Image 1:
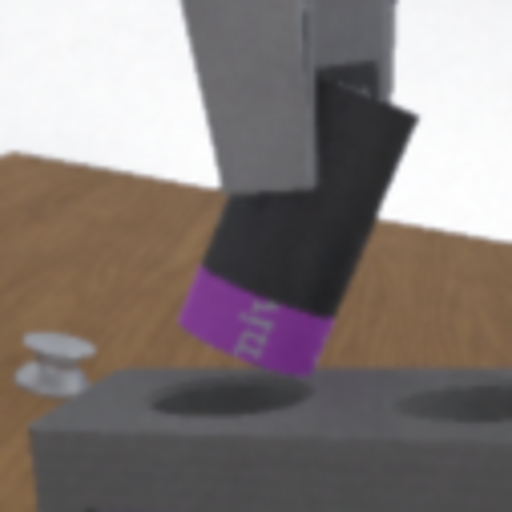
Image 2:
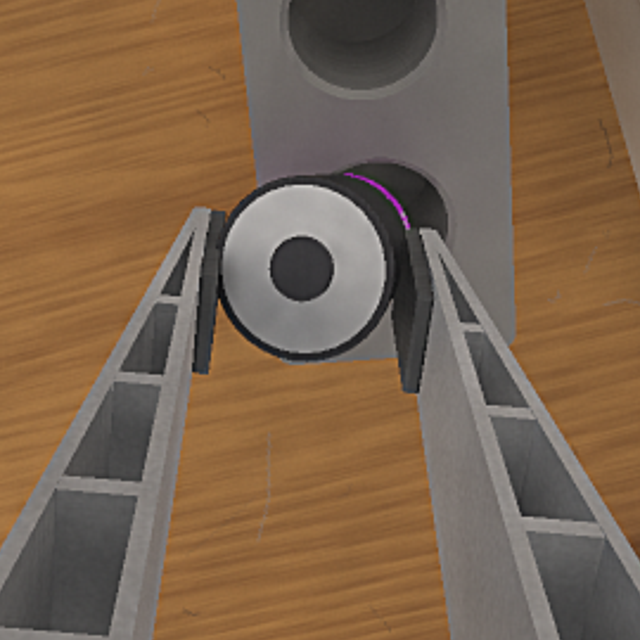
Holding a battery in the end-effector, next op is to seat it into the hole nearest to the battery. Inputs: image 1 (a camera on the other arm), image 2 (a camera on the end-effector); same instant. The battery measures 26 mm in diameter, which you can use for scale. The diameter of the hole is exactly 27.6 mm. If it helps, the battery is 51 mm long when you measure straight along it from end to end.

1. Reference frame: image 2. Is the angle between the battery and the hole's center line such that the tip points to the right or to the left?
Right

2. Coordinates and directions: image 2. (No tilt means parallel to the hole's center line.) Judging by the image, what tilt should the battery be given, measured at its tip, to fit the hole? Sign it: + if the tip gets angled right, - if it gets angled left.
-6°

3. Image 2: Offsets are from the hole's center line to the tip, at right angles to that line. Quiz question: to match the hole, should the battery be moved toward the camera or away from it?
Away from it

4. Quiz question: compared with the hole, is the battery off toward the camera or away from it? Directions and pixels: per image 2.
Toward it

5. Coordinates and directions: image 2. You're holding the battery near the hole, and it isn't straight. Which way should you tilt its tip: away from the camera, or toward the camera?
toward

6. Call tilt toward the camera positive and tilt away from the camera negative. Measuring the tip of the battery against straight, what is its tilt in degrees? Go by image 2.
-26°
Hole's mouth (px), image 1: (227, 395)
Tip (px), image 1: (243, 347)
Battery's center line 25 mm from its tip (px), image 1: (295, 221)
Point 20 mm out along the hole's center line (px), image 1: (217, 286)
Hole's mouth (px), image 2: (378, 229)
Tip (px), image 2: (342, 243)
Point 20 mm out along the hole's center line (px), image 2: (386, 283)
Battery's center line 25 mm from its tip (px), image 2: (325, 253)
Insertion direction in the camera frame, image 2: [0.01, -0.31, 0.95]
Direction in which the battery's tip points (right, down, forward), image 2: [0.17, 0.11, 0.98]
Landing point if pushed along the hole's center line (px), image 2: (341, 224)
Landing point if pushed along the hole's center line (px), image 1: (246, 386)
